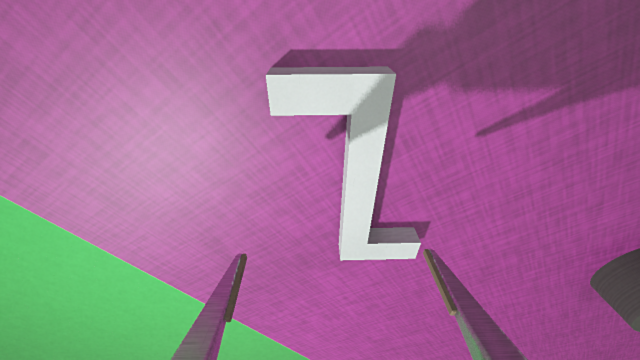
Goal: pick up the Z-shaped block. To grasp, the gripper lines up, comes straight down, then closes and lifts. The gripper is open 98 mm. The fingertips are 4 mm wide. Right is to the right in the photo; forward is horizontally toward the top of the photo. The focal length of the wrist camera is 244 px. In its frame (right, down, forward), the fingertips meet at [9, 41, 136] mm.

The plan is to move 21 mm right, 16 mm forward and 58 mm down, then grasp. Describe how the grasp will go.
It's held firmly, and lifts cleanly.
